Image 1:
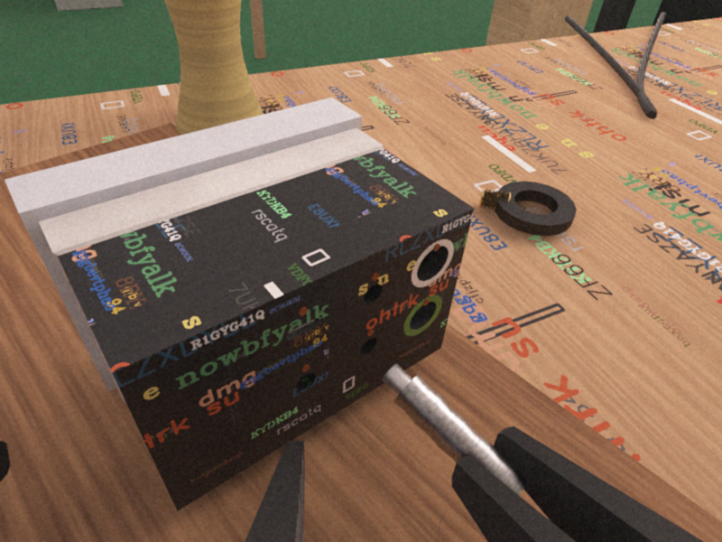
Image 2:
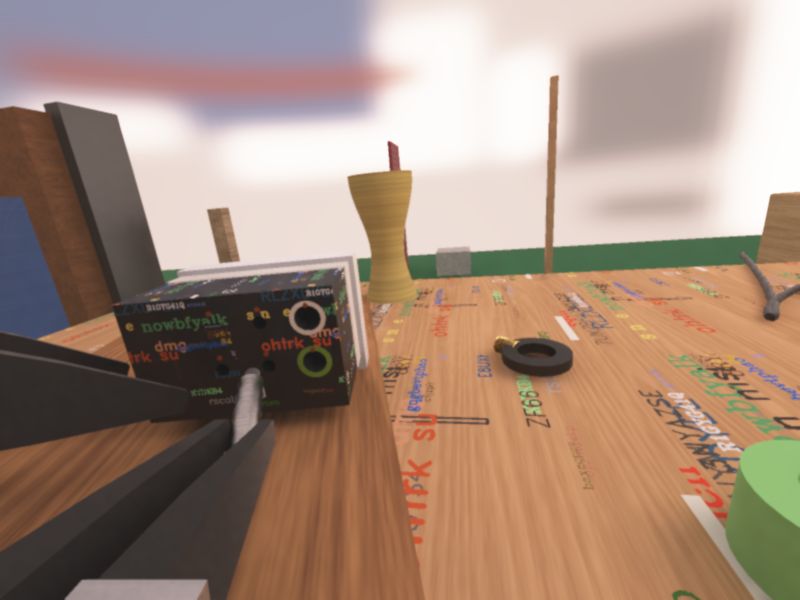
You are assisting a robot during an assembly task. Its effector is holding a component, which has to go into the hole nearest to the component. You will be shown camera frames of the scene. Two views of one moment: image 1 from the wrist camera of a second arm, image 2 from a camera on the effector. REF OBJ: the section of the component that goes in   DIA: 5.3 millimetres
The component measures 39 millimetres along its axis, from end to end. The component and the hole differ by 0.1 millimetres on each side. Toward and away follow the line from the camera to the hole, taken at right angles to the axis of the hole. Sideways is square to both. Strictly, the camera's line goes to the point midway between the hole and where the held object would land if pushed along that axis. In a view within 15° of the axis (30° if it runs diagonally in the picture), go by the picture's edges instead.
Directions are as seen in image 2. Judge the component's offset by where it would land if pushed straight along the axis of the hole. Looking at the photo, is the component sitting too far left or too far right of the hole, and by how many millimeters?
Too far left, 3.3 mm

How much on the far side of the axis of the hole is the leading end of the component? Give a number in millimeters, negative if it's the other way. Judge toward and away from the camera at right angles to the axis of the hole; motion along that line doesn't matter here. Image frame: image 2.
-0.5

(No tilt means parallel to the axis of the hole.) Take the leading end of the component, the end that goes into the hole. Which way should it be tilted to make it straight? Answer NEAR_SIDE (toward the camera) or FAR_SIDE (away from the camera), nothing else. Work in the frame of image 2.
FAR_SIDE

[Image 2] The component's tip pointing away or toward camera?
toward

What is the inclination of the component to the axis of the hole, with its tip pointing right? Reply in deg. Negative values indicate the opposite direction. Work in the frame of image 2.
-20

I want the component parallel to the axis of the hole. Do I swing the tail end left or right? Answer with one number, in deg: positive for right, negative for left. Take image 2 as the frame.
-20
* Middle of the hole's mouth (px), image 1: (368, 346)
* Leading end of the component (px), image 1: (389, 371)
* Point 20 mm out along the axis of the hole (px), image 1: (419, 400)
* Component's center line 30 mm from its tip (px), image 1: (484, 464)
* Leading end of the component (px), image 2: (252, 372)
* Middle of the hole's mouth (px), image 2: (268, 365)
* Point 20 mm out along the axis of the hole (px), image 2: (250, 391)
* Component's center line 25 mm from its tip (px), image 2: (245, 425)
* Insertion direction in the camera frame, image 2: [-0.02, -0.28, 0.96]
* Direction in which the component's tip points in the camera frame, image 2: [-0.25, -0.52, 0.82]
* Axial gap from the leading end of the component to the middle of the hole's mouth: 10.6 mm
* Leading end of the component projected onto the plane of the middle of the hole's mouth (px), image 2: (262, 360)
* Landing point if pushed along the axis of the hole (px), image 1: (362, 343)
